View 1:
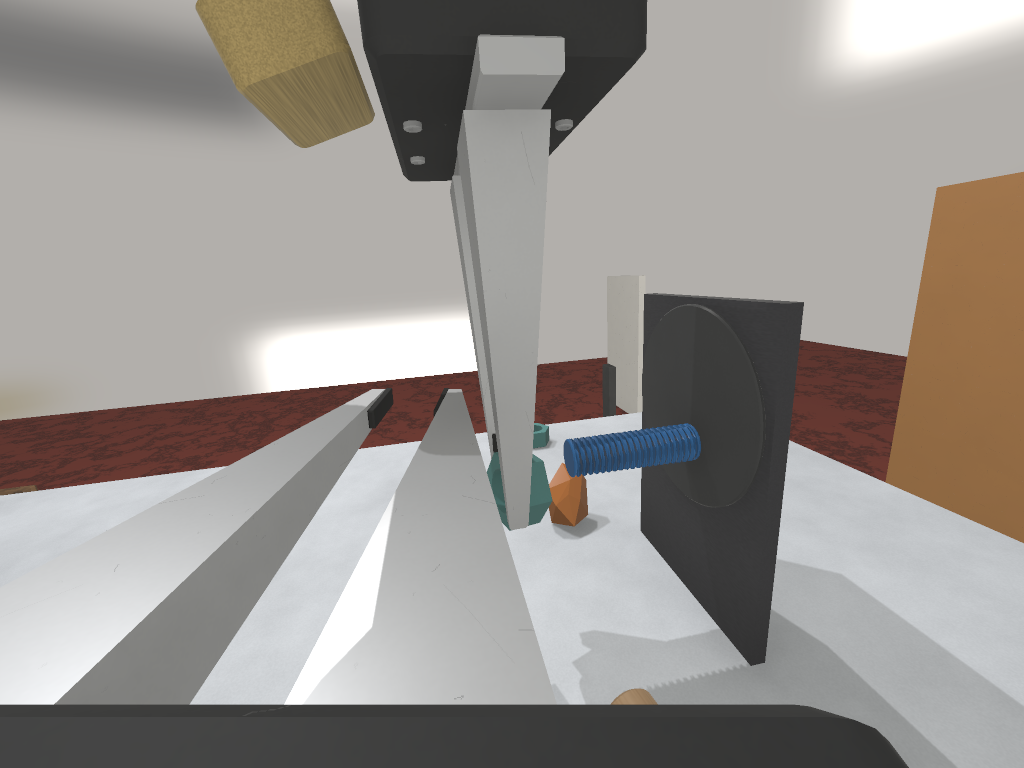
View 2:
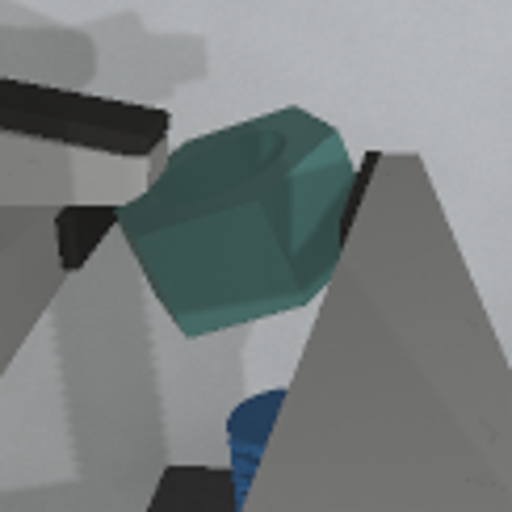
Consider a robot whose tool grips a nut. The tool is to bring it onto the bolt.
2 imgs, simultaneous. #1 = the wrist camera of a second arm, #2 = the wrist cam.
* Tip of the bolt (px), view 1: [568, 458]
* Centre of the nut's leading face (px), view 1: [532, 484]
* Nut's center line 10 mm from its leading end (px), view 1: [510, 489]
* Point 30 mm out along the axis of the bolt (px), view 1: [495, 468]
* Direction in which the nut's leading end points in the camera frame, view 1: [0.88, -0.08, 0.47]
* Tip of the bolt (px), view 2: [290, 417]
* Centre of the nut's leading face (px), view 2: [265, 266]
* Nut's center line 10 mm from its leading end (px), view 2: [231, 194]
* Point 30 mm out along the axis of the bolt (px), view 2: [271, 177]
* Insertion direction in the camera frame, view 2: [0.00, 0.95, 0.32]
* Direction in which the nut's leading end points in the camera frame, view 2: [0.31, 0.86, 0.39]
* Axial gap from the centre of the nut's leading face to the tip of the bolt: 16 mm
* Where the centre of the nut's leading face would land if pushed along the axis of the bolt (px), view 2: [276, 385]
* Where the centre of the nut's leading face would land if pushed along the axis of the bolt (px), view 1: [571, 478]
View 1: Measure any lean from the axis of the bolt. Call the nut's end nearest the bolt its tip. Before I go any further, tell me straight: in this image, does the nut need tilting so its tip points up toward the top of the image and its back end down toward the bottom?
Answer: No
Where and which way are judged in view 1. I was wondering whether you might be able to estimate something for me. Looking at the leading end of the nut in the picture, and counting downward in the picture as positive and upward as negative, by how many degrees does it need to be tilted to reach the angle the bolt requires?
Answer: +3°
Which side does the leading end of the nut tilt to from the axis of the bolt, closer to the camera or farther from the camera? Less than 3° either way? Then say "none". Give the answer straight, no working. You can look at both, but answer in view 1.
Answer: Farther
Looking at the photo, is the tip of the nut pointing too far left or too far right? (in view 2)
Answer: It's pointing too far right.
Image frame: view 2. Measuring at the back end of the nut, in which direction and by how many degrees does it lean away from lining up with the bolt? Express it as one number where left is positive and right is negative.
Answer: +19°
